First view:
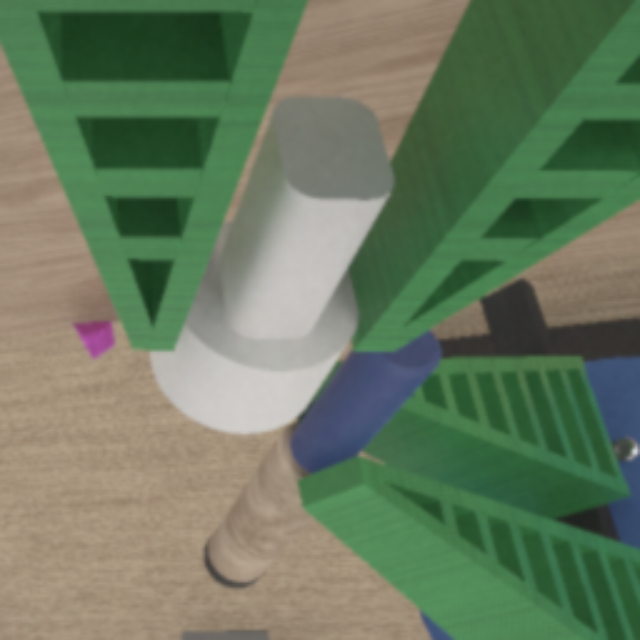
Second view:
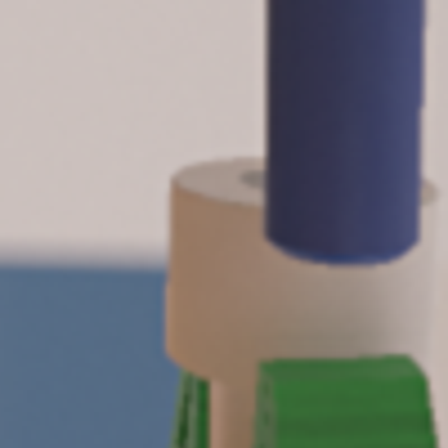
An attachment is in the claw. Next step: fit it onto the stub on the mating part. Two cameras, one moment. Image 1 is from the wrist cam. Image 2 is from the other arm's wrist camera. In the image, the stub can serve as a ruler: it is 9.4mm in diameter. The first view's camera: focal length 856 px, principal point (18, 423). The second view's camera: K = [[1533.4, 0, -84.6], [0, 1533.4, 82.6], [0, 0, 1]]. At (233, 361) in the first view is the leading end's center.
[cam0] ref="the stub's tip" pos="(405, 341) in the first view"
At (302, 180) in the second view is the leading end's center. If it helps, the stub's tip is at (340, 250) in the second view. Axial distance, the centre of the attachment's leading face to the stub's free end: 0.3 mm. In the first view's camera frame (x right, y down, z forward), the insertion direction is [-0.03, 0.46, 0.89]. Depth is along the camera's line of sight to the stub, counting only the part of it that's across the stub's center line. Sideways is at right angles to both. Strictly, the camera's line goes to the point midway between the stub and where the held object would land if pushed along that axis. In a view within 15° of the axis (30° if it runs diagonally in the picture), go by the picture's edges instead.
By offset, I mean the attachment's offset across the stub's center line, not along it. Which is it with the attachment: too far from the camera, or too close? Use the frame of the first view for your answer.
Too close to the camera, 15.5 mm.
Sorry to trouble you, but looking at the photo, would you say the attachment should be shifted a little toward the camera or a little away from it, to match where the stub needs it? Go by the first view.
away
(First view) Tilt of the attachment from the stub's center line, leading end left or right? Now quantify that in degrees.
Right, 1 degree
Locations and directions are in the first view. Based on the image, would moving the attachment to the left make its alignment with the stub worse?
Yes
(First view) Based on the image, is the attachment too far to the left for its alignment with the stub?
Yes
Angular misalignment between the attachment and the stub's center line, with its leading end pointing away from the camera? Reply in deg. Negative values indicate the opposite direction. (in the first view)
-1
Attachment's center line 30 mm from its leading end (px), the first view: (317, 178)
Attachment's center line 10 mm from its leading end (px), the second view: (297, 308)
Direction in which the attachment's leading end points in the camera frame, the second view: [0.00, -0.99, -0.15]
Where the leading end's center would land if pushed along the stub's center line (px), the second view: (302, 176)
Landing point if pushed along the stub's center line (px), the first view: (232, 362)
